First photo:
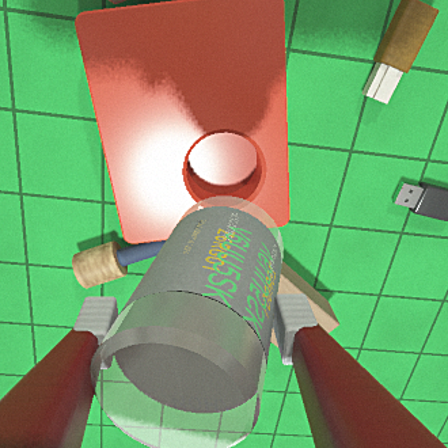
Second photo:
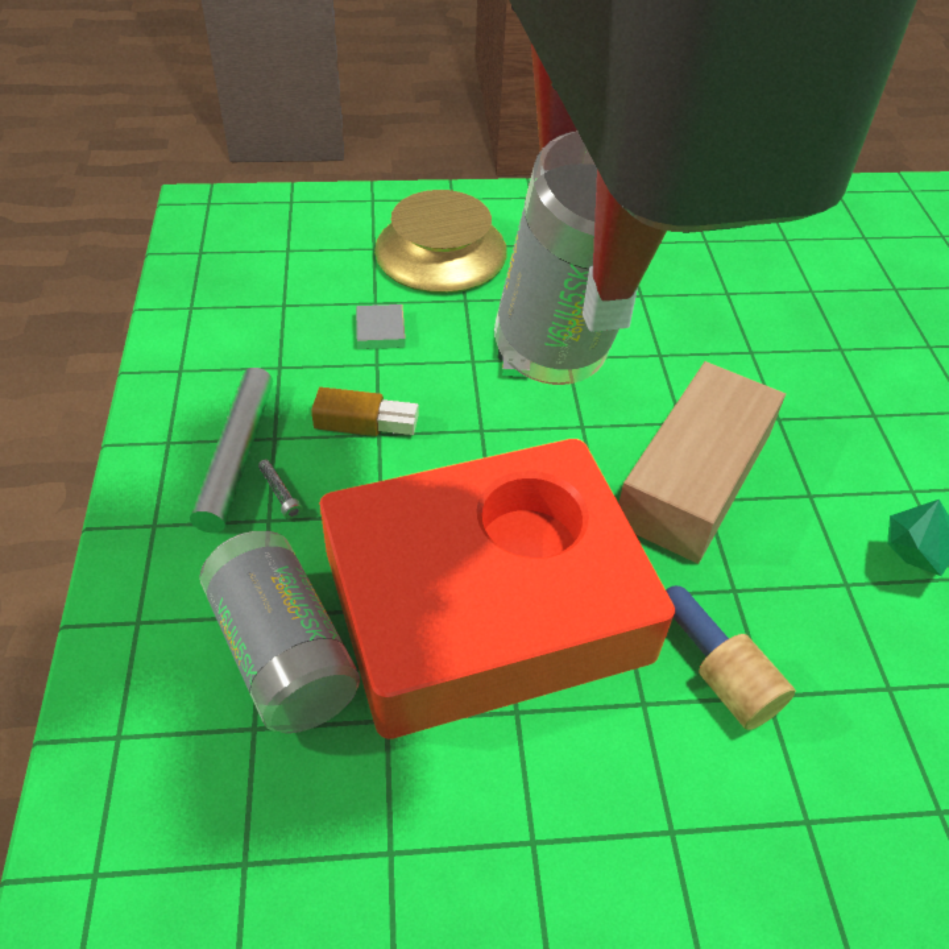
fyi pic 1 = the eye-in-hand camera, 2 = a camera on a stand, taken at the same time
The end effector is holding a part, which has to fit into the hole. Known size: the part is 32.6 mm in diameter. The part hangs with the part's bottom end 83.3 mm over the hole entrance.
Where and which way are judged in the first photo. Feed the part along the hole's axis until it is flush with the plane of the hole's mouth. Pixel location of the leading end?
(216, 166)

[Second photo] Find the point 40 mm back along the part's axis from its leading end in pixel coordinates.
(583, 243)

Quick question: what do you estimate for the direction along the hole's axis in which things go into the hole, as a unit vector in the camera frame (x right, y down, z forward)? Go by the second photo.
[-0.03, 0.65, 0.76]

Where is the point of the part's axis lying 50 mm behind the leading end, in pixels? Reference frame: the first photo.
(186, 358)

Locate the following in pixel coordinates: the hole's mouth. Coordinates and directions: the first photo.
(224, 172)

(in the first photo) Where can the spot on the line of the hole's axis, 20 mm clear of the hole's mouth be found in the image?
(227, 186)

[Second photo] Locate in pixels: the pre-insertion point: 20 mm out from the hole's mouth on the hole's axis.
(537, 475)

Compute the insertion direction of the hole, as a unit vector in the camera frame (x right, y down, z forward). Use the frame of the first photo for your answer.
[-0.05, -0.48, 0.87]

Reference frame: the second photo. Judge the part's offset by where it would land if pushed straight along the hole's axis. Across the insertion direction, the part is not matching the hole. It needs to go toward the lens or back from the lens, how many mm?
Back from the lens, 4 mm.

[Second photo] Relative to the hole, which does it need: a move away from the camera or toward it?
away

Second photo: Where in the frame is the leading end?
(550, 339)

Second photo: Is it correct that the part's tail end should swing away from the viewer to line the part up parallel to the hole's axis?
Yes

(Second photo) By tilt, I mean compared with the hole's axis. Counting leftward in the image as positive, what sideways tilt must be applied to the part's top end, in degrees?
7°

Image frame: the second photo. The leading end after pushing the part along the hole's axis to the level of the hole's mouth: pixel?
(527, 522)

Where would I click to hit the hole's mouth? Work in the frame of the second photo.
(532, 513)

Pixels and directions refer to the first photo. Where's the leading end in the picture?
(229, 244)
